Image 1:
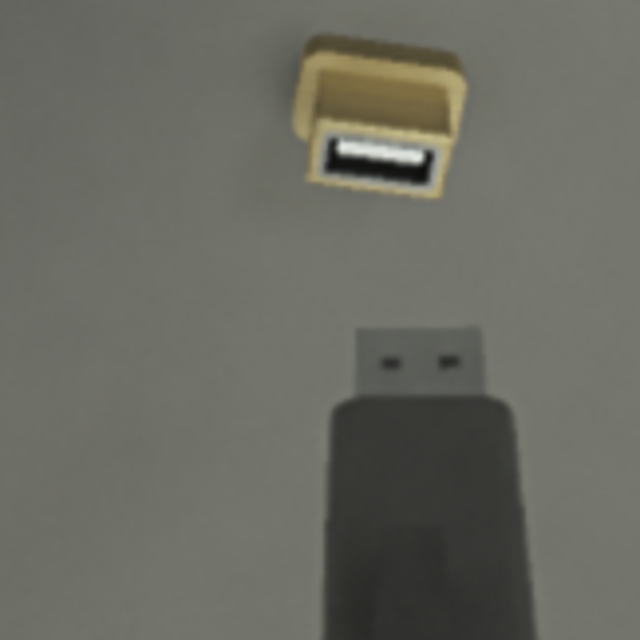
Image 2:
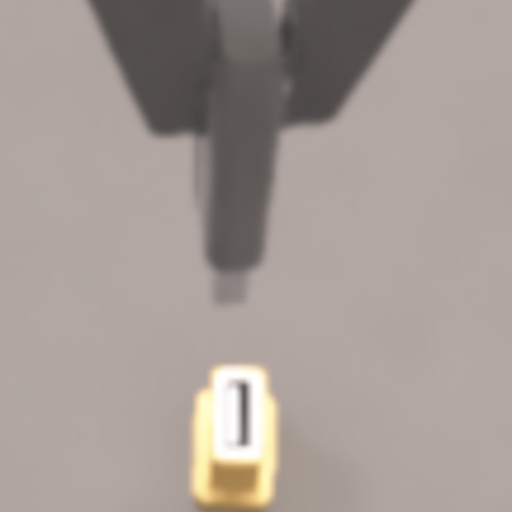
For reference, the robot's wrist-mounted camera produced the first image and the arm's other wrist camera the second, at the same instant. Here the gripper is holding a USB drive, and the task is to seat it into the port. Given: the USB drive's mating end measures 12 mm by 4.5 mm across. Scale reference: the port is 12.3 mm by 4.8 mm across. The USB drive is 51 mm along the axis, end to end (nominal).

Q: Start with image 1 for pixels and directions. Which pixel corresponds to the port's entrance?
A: (379, 161)
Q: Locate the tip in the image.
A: (418, 345)
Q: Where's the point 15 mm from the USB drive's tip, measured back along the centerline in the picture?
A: (422, 448)
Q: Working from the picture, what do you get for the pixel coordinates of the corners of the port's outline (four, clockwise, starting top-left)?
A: (329, 136), (435, 151), (428, 186), (323, 172)
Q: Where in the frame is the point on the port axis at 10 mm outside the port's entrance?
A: (379, 208)
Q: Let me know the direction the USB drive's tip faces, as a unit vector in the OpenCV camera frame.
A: [-0.01, -0.40, 0.92]
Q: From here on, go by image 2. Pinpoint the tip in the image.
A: (223, 265)
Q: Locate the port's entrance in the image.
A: (238, 413)
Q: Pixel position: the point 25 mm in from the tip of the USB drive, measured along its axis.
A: (233, 159)
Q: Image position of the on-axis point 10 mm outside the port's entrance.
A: (241, 385)
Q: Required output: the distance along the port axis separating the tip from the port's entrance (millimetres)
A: 40.0
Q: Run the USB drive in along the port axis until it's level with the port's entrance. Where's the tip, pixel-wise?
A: (212, 394)
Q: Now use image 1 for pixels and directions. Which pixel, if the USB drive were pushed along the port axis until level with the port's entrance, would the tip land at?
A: (411, 133)
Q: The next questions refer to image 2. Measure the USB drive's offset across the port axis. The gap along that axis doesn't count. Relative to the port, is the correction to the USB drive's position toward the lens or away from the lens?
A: Toward the lens
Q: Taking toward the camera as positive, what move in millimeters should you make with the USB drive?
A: 2.7 mm
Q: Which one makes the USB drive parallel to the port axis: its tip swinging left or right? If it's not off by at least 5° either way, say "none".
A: none
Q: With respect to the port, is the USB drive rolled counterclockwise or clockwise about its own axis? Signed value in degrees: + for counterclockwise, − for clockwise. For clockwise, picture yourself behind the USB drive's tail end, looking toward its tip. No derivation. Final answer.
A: 10
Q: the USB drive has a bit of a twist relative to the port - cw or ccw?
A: ccw
